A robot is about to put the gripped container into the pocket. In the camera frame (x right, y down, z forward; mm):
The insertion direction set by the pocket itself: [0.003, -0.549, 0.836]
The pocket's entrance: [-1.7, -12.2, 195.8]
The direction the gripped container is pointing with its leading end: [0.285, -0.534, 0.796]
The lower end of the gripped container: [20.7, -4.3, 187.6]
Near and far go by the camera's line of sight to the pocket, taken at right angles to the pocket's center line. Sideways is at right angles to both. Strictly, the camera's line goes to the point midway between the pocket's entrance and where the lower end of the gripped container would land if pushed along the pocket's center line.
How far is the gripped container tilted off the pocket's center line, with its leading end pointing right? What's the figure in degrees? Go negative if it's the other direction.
16

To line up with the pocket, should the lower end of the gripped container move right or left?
left

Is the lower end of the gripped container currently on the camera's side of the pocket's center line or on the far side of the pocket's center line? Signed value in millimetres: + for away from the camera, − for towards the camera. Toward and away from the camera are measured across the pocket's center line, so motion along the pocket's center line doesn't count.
4
